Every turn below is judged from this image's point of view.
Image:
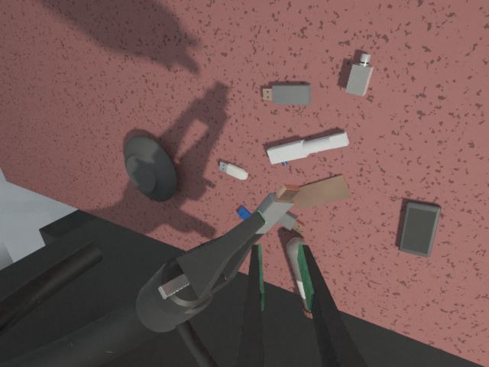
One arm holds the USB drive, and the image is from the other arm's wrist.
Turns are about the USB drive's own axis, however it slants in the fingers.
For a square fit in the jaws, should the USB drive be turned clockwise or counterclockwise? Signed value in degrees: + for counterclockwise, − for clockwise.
23
